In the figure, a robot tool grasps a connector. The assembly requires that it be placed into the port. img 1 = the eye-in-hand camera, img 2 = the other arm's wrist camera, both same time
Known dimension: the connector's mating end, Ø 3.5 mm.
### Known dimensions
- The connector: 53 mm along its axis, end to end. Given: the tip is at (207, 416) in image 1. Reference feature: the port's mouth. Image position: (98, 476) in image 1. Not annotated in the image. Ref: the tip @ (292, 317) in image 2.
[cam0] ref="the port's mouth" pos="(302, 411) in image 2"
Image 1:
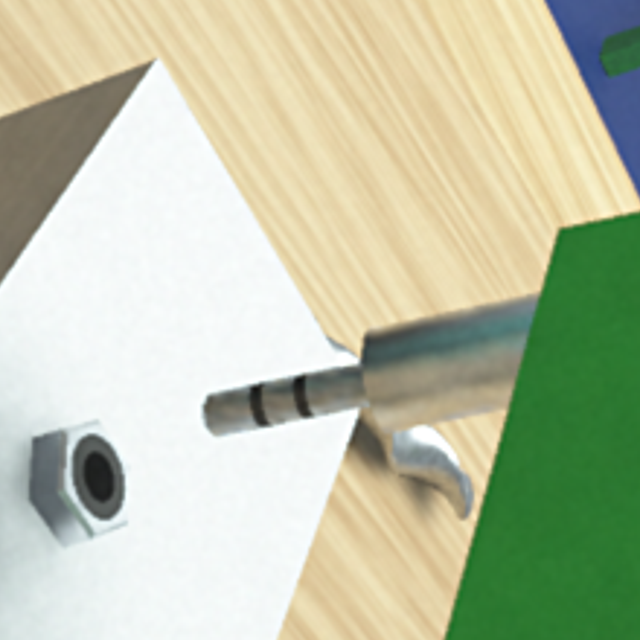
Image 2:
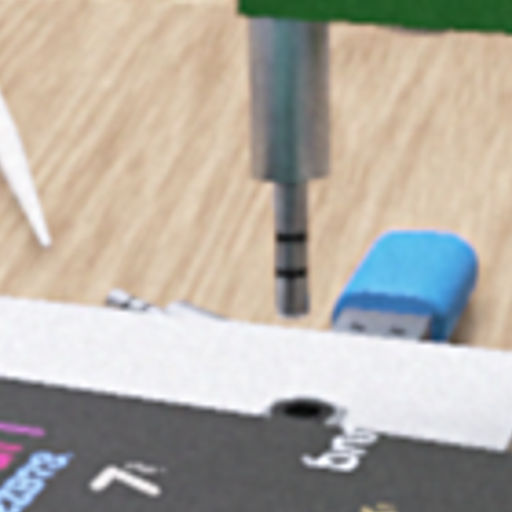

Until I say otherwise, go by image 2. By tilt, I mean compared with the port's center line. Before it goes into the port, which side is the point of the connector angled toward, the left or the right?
It's angled toward the right.

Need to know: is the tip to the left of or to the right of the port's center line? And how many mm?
Left, 1.3 mm

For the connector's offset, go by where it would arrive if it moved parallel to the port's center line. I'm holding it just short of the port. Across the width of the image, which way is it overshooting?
To the left.

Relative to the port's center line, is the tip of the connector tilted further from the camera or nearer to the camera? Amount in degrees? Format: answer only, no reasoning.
Nearer, 9°

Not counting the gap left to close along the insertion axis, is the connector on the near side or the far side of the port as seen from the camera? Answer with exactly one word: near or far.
near

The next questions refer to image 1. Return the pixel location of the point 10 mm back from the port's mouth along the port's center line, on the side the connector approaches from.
(206, 445)

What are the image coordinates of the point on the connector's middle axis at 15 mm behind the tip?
(392, 378)

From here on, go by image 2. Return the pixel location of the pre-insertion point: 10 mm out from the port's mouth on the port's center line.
(305, 319)

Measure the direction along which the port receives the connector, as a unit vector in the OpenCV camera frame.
[0.03, 0.85, 0.53]

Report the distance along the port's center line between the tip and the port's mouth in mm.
11.0 mm

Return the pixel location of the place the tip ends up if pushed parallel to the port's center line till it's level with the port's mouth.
(289, 417)

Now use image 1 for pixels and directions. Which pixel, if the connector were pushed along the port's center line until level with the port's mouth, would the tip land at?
(89, 451)
